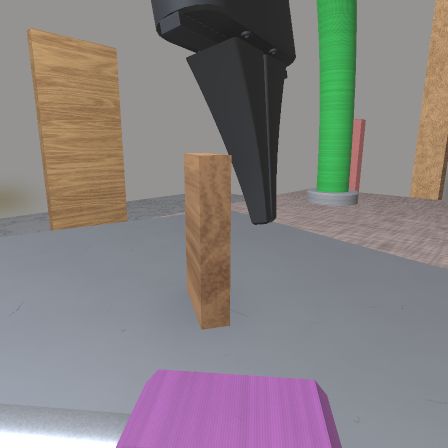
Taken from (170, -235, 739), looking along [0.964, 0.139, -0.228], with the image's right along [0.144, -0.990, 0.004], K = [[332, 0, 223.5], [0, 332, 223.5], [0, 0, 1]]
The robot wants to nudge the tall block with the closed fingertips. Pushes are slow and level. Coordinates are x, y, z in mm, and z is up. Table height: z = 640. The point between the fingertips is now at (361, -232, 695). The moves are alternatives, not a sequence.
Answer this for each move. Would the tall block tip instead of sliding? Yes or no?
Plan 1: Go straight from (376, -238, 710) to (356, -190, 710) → Yes
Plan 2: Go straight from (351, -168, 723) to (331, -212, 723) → Yes
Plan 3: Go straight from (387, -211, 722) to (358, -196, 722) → Yes
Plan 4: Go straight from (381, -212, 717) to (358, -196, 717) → Yes
